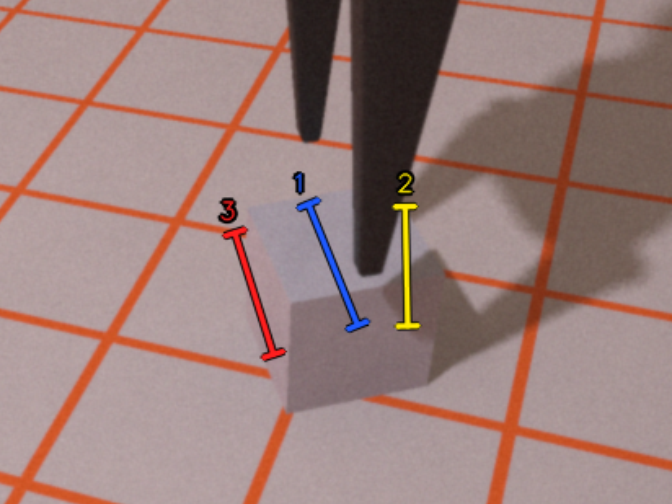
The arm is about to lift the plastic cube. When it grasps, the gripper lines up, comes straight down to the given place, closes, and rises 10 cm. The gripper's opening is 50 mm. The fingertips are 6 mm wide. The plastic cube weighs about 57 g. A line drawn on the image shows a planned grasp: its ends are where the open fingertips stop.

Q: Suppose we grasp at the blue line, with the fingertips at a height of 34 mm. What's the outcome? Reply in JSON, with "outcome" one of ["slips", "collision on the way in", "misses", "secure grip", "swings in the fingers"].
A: {"outcome": "secure grip"}
